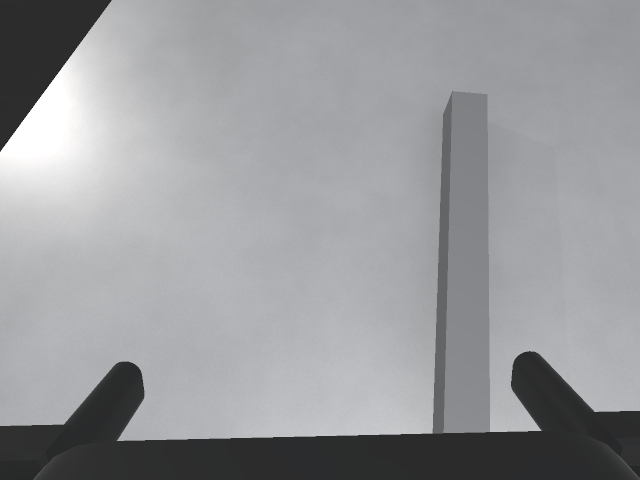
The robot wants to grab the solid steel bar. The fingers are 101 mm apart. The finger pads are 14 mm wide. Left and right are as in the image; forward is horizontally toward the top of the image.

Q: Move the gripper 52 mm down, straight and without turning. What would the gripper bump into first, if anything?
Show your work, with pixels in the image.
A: Path of the gripper's tip: (326, 375) to (327, 383)
Height above the table: 64 mm to 12 mm
After 44 mm, a finger hits the solid steel bar at (474, 391).
Answer: The solid steel bar

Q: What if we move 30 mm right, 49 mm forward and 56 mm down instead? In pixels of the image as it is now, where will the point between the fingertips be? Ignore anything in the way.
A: (396, 266)

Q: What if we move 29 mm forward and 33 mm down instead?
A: (326, 299)
